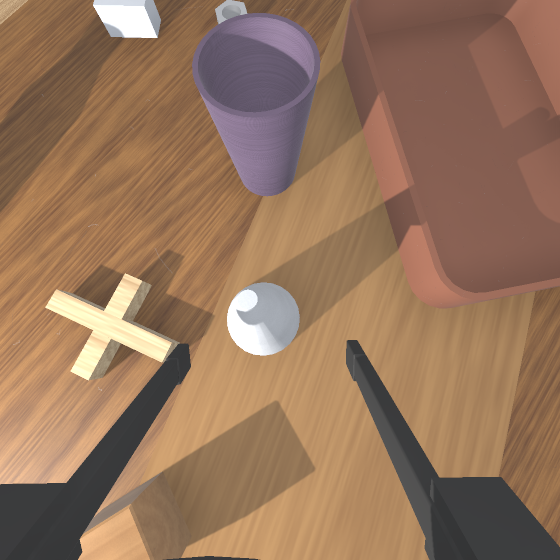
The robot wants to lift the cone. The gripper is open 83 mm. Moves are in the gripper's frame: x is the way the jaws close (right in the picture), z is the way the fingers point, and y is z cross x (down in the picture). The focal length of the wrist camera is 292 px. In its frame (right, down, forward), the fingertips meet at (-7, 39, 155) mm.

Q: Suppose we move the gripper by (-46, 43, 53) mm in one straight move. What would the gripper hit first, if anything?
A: Nothing

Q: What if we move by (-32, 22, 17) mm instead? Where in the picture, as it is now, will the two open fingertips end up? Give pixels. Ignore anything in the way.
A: (149, 376) and (285, 373)

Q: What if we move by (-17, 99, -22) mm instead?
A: (163, 546) and (319, 545)
